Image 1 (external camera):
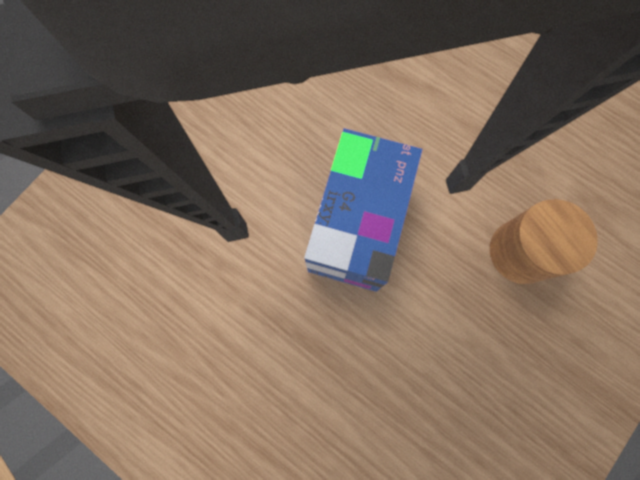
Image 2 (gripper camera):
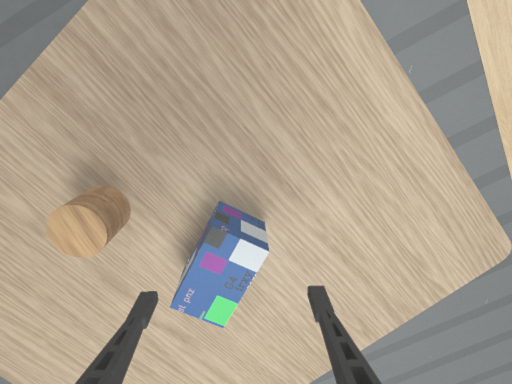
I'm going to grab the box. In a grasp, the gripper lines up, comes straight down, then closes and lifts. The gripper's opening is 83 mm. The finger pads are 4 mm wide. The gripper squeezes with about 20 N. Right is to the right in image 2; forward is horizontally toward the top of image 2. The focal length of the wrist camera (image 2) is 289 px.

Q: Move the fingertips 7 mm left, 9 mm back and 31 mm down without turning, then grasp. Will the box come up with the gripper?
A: Yes

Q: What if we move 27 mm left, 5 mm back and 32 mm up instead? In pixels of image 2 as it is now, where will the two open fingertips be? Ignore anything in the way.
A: (78, 353) and (261, 345)

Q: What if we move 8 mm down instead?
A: (162, 286) and (304, 281)
